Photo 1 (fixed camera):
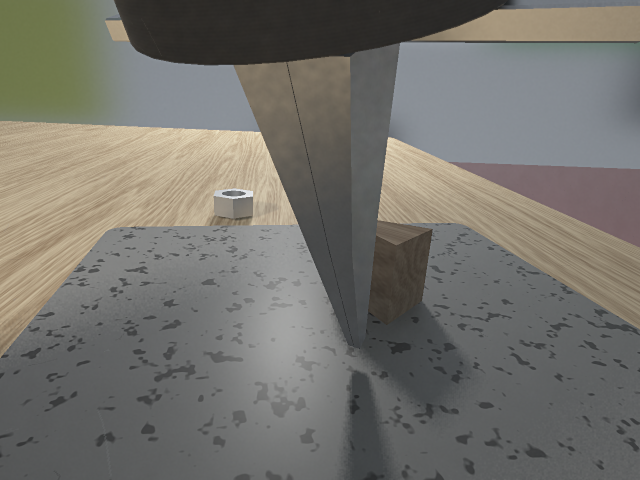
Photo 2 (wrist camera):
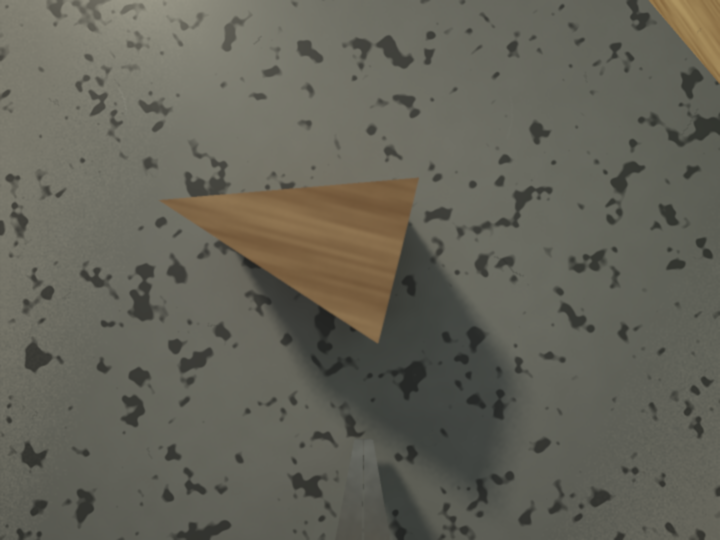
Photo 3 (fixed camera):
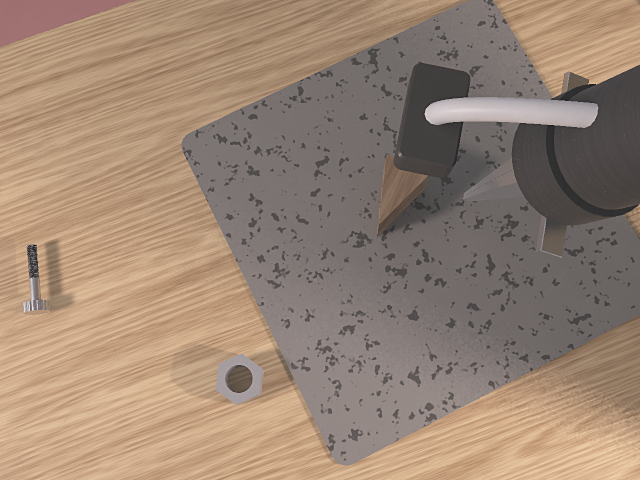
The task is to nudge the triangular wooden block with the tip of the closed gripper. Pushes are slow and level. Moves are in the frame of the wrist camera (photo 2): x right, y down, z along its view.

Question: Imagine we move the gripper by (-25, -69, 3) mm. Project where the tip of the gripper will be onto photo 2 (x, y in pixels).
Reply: (275, 197)

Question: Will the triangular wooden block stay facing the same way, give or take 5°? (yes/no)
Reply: no

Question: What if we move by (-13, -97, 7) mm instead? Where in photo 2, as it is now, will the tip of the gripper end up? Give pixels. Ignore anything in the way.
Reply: (317, 105)

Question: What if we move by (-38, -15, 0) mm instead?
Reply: (226, 389)
